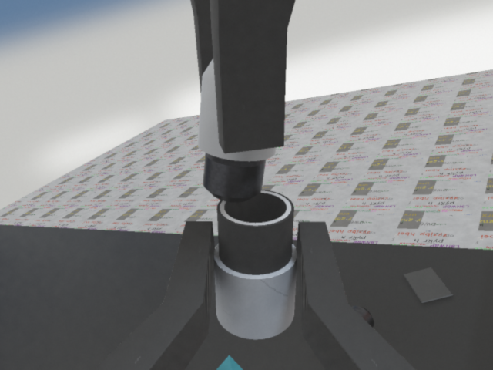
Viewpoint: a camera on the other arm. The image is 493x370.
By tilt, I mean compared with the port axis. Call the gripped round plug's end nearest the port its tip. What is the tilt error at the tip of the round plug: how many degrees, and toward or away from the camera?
3° toward the camera
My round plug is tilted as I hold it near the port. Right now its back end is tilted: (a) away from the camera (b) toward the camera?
a
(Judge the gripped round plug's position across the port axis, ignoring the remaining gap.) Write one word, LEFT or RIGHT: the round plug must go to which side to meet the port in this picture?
RIGHT
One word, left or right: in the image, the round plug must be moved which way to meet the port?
right
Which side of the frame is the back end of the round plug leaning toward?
Right
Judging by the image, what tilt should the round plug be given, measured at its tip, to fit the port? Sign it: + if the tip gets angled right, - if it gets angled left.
7°
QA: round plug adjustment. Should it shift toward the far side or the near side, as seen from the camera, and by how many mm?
Near side, 6.4 mm
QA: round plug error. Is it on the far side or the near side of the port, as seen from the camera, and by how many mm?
Far side, 6.4 mm
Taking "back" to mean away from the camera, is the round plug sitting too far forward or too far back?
too far back
